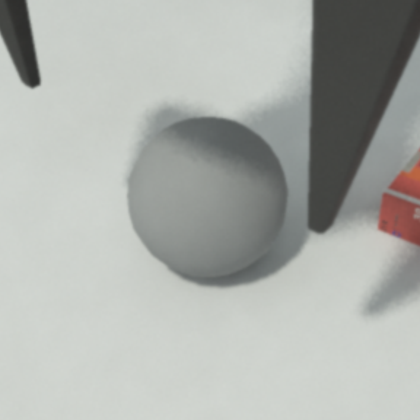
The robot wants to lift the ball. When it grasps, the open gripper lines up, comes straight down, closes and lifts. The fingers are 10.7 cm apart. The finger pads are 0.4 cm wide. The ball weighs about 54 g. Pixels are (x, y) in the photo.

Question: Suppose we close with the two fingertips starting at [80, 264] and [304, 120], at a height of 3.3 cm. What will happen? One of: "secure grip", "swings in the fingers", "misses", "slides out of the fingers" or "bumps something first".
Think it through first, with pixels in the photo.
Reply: Way in: clear.
The fingers overlap it by 2.2 cm from their tips.
Width at the pads: 5.3 cm
Once gripped, the pads press on it about 10° from head-on.
Weight: about 54 g
Center of mass: [208, 196], 0.2 cm horizontally from the middle of where it's gripped
The pads can hold that.
Answer: secure grip
